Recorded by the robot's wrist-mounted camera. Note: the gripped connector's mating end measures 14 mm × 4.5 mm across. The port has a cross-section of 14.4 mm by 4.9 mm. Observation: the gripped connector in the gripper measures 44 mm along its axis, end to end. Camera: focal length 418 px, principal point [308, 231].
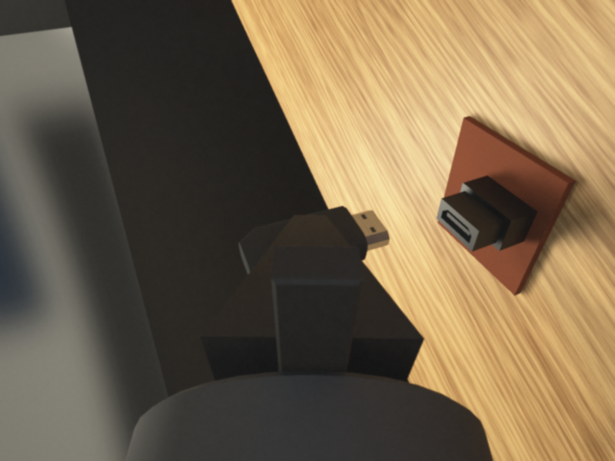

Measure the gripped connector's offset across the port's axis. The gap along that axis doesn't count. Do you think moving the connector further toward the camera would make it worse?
No

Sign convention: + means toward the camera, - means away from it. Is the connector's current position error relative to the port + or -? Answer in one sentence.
The error is -.

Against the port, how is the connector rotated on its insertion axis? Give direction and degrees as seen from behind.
Clockwise 5°

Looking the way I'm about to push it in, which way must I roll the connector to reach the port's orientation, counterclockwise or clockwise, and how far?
Counterclockwise, 5°.

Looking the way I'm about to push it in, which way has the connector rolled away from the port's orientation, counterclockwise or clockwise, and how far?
Clockwise, 5°.

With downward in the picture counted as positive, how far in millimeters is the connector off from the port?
-7.6 mm

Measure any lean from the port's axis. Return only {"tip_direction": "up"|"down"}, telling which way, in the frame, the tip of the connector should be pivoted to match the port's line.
{"tip_direction": "up"}
